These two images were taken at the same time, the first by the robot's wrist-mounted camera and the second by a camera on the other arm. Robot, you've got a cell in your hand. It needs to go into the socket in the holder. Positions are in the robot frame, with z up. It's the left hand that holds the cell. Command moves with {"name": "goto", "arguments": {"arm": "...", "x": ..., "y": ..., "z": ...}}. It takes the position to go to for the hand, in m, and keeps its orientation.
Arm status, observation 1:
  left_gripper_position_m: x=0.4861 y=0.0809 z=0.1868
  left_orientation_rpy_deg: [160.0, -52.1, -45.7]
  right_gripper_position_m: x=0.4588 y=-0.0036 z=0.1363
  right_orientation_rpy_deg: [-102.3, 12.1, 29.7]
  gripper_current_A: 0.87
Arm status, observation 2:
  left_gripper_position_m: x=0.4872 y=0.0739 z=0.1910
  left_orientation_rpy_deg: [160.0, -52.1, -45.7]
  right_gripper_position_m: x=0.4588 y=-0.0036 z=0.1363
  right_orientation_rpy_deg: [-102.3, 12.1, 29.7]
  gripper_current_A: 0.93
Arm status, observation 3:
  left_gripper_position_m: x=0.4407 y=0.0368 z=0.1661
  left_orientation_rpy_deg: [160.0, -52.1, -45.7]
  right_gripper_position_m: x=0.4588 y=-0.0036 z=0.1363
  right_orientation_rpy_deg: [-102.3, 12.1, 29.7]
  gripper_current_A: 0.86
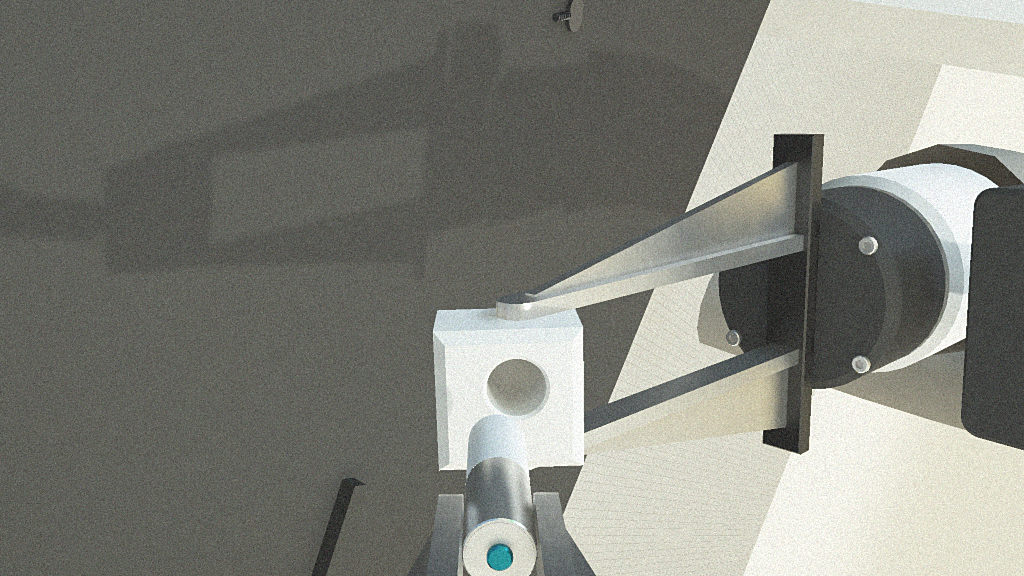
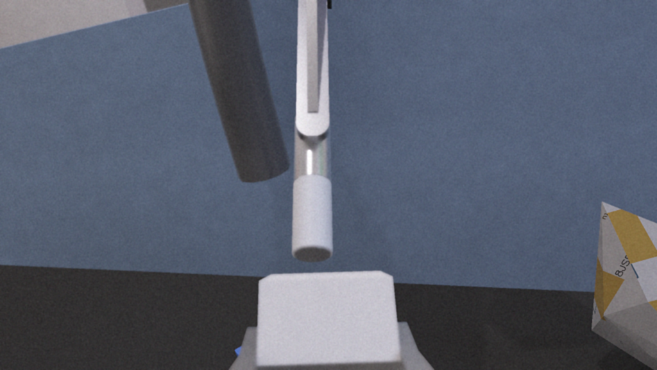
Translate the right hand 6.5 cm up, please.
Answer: {"name": "goto", "arguments": {"arm": "right", "x": 0.4588, "y": -0.0036, "z": 0.2013}}
